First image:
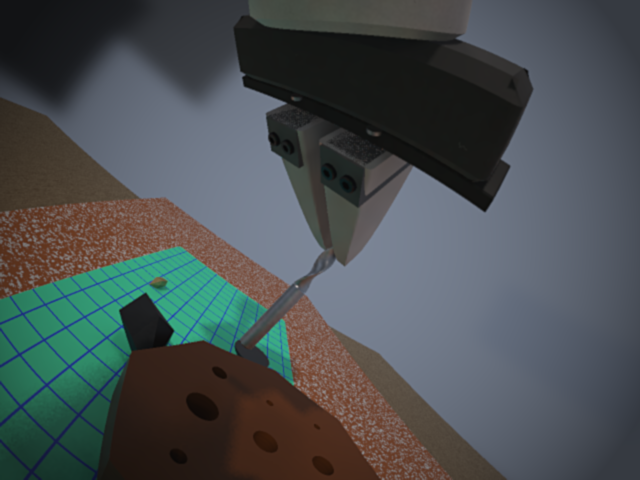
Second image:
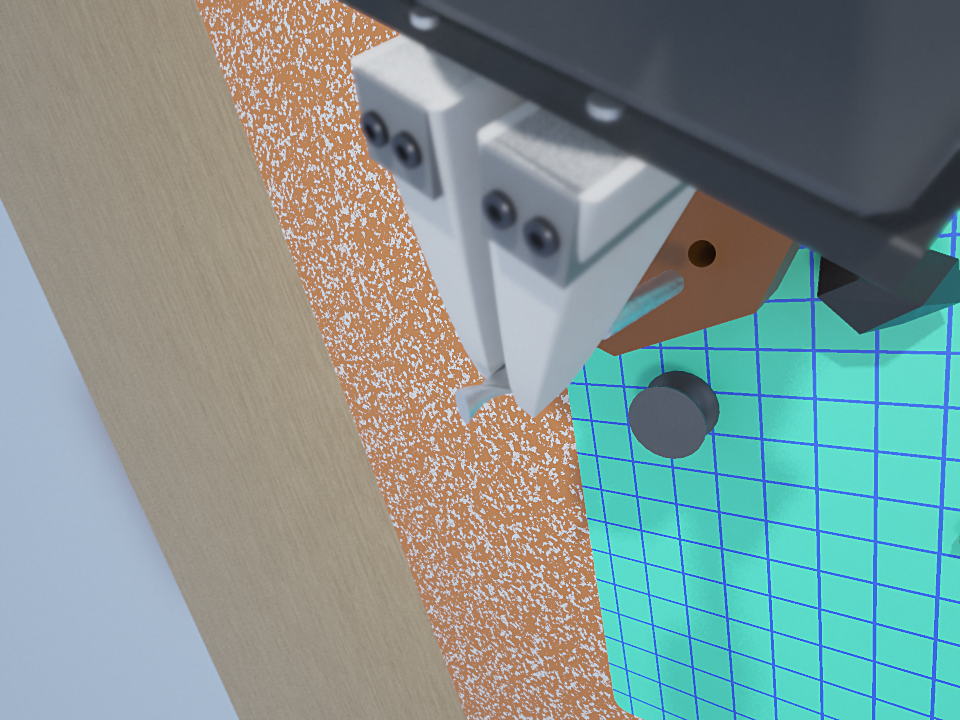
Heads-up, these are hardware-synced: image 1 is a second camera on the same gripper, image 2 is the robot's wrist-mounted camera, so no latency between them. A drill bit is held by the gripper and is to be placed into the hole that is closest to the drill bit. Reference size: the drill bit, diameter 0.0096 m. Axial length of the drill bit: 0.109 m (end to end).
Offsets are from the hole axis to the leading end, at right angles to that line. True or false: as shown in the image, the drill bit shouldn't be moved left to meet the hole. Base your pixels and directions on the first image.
False

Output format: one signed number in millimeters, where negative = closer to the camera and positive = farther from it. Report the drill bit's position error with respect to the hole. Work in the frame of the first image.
5.8

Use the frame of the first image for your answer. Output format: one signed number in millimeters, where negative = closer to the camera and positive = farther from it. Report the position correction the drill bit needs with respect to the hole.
-5.8

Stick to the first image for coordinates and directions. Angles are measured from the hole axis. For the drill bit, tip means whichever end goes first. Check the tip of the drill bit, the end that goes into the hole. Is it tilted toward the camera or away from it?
Toward the camera

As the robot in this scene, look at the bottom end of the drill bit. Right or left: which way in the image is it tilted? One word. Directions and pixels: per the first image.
left

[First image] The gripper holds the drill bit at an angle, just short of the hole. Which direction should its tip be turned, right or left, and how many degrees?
Right, 7 degrees

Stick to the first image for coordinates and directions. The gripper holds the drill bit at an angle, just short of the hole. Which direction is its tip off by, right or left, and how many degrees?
Left, 7 degrees
